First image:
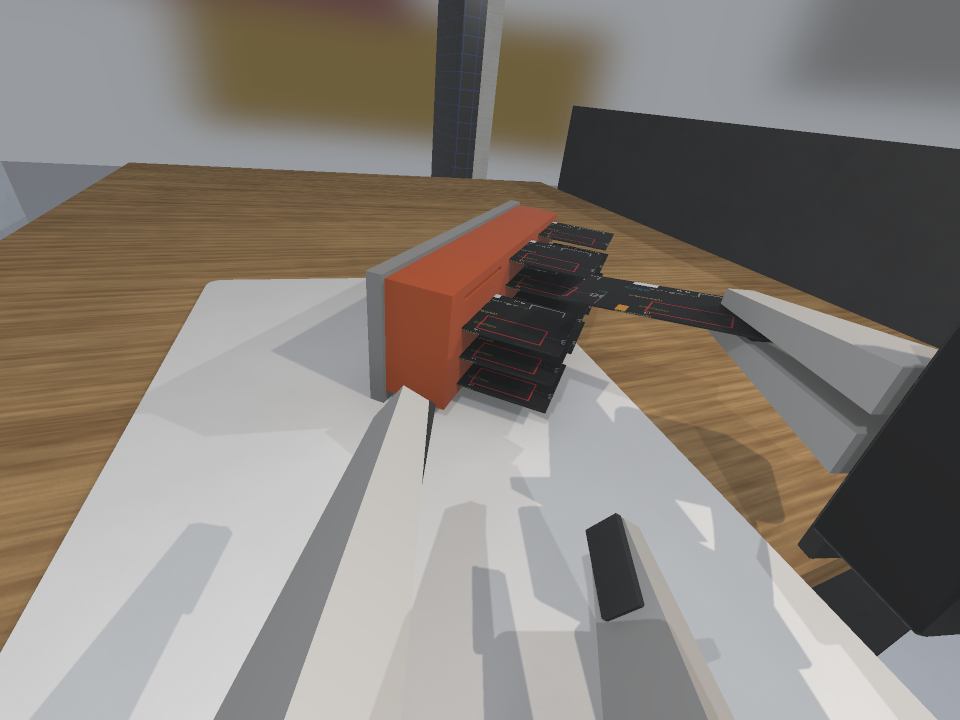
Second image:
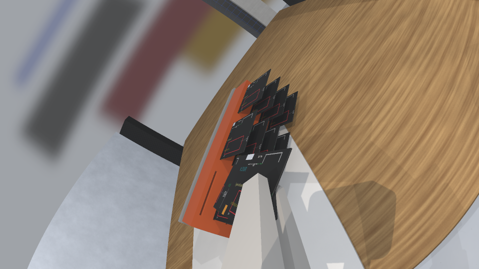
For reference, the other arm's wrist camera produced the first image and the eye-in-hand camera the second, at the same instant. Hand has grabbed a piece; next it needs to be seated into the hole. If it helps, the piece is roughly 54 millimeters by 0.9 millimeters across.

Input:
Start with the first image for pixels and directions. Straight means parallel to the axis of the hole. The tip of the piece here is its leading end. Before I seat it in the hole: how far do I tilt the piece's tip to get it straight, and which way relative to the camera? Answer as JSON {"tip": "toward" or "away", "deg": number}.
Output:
{"tip": "toward", "deg": 11}
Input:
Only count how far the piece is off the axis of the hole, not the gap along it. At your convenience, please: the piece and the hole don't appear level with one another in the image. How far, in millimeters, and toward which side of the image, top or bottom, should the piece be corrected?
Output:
Toward the bottom, 9.3 mm
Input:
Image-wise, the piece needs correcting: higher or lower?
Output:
Lower
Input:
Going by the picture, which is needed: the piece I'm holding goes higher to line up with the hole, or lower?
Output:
lower
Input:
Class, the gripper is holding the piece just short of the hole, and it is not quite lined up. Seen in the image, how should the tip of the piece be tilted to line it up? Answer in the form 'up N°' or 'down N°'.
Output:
up 3°
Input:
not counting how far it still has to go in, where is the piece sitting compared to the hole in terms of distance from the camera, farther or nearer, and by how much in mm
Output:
farther, 7.1 mm
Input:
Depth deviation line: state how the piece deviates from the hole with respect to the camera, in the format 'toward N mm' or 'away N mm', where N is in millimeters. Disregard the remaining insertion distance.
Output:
away 7.1 mm
